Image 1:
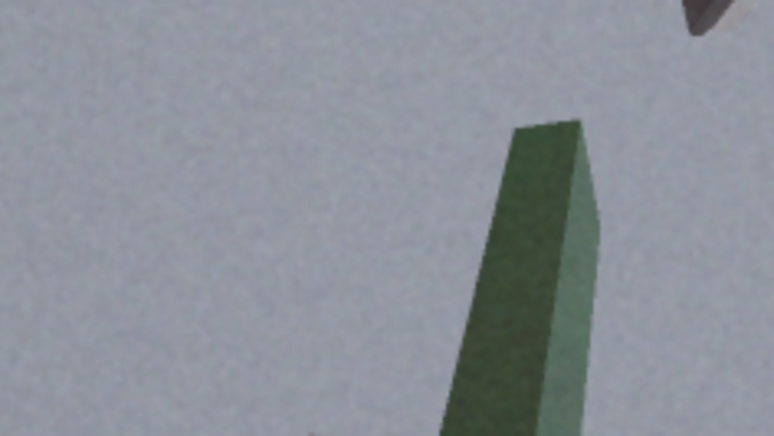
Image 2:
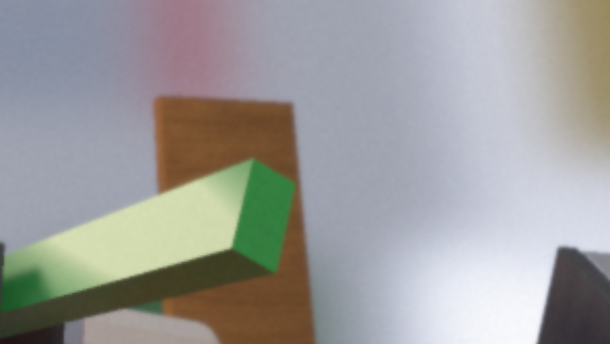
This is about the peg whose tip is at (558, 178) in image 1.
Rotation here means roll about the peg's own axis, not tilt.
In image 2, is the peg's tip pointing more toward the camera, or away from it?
toward
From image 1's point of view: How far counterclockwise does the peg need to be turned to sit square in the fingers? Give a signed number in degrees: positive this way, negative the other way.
-15
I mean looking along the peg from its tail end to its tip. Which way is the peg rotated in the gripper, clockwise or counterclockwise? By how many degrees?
15° counterclockwise
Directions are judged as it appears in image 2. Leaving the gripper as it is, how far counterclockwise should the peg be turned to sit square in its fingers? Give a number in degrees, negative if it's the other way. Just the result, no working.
15
